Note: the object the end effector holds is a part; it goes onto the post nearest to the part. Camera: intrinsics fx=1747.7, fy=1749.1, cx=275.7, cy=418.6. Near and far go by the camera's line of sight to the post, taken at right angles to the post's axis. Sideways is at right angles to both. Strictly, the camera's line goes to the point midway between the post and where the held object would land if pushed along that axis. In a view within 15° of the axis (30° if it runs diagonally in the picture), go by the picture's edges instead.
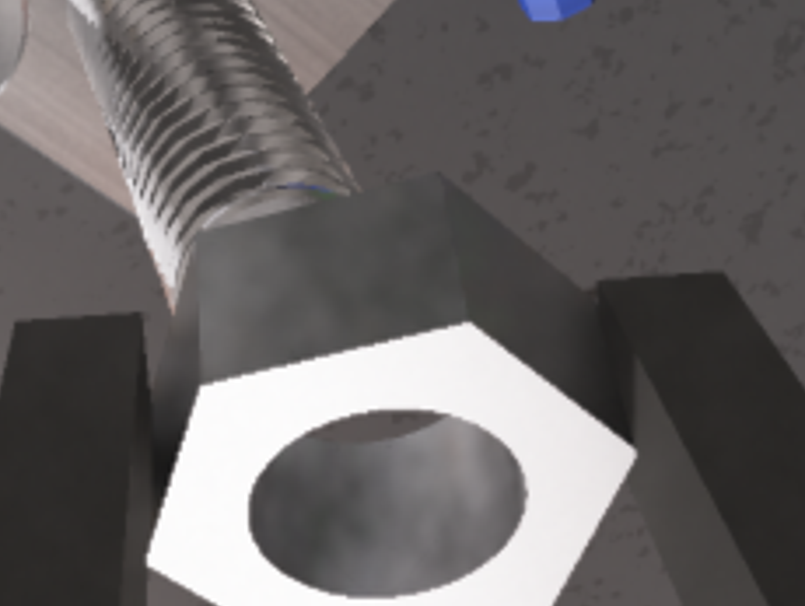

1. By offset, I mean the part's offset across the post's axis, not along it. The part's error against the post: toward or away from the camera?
Toward

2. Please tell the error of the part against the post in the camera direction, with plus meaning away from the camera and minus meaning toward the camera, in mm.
-1.0 mm

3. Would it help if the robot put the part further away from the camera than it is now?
Yes

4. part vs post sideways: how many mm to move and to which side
3.8 mm, left

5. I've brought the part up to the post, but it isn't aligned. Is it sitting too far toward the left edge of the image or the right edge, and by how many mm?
The right edge, 3.8 mm

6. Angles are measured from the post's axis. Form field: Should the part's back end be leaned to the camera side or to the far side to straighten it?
The back end should be leaned 2° to the camera side.

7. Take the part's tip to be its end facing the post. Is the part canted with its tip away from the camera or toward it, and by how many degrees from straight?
Tip toward the camera, 2°

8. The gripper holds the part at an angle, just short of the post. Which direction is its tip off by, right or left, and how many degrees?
Right, 13 degrees
